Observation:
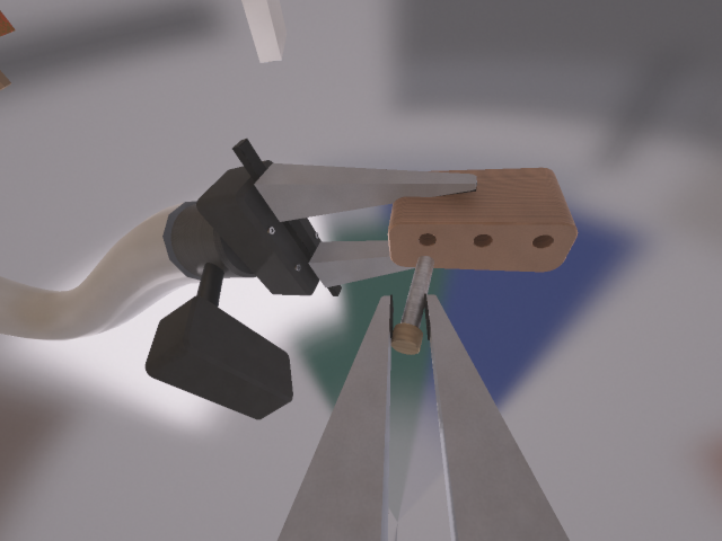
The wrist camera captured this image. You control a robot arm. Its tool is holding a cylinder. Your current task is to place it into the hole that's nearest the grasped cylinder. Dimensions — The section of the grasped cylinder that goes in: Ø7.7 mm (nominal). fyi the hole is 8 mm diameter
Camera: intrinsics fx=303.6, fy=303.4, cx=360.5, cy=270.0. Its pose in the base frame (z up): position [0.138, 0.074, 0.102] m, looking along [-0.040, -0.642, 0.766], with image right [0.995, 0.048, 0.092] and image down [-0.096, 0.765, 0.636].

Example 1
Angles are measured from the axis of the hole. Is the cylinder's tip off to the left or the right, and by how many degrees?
The right, 8°
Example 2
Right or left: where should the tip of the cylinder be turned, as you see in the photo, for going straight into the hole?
left
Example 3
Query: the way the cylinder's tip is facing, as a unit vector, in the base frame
[0.36, -0.93, 0.00]
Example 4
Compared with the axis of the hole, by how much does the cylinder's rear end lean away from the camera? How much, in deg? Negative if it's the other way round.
0
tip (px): (426, 261)
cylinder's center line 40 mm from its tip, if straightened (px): (421, 338)
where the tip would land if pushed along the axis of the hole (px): (426, 246)
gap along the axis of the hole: 9.8 mm
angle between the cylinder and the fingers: 20 degrees
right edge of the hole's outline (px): (435, 240)
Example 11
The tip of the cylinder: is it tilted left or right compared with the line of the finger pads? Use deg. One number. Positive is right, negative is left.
14
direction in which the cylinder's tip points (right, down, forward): [0.31, -0.75, 0.59]
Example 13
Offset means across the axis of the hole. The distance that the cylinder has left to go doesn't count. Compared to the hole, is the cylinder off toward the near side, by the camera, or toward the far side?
Toward the far side, 4.3 mm.
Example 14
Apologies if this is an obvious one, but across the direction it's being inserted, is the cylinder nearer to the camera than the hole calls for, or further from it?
further
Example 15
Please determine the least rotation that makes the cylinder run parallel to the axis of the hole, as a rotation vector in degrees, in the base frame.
[-1, 0, -8]
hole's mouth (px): (427, 240)
